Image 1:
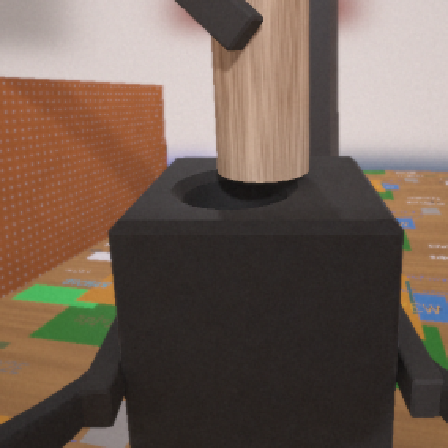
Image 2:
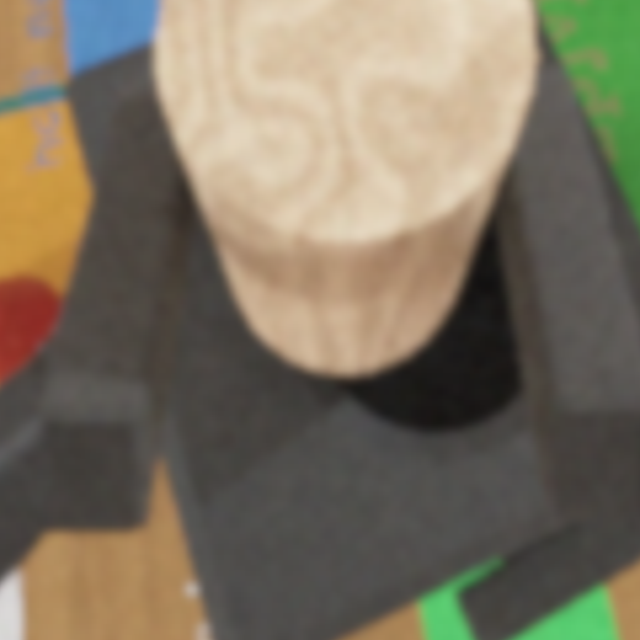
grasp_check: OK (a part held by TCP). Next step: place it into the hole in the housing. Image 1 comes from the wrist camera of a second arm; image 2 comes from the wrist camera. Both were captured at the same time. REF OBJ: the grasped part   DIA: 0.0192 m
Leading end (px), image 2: (345,238)
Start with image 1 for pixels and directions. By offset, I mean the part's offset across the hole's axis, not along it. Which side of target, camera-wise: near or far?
Far.
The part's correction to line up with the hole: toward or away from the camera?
Toward
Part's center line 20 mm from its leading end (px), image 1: (261,71)
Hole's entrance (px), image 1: (235,185)
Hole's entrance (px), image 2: (433,283)
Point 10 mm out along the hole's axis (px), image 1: (233,136)
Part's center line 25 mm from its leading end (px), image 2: (345,165)
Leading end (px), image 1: (263,168)
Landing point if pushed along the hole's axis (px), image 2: (345,243)
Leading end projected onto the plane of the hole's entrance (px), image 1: (263,177)
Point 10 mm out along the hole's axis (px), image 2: (439,260)
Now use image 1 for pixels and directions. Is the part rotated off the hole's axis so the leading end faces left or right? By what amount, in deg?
0°
